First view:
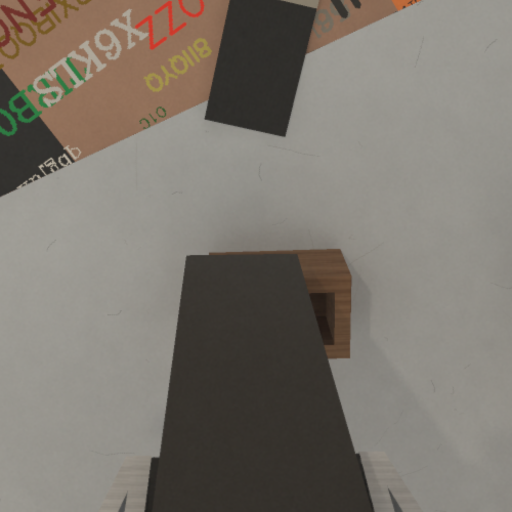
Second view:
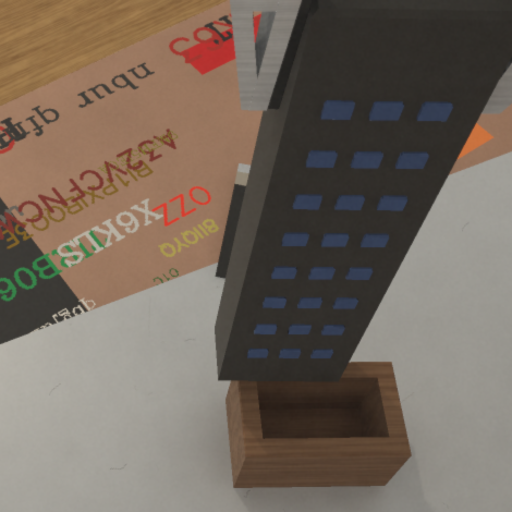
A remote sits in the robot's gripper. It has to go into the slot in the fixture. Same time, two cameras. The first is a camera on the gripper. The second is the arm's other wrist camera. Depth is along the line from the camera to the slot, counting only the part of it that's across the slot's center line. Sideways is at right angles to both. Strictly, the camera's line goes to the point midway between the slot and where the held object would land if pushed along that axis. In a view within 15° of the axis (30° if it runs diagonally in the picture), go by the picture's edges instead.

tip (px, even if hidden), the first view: (241, 279)
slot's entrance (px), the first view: (279, 320)
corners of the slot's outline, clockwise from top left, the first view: (224, 295), (335, 292), (334, 344), (226, 348)
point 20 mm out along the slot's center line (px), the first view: (284, 350)
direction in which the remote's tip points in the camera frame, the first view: [-0.02, -0.28, 0.96]
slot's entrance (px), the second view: (321, 407)
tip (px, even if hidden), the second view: (274, 356)
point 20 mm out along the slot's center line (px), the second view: (339, 374)
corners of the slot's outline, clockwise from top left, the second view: (256, 378), (377, 377), (389, 437), (262, 438)
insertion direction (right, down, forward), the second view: [-0.01, 0.51, 0.86]
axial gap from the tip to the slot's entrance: 2.1 mm
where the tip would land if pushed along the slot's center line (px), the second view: (273, 359)
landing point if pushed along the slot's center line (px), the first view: (241, 277)
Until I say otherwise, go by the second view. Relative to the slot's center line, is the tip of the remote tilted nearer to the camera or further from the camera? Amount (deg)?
nearer, 1°
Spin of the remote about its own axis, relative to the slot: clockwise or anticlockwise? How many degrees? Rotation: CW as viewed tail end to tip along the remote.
clockwise, 1°
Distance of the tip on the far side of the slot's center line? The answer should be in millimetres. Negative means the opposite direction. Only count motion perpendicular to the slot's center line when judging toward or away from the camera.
7.6
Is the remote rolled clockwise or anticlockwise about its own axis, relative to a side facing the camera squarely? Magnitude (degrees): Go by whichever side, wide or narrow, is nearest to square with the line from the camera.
anticlockwise, 23°
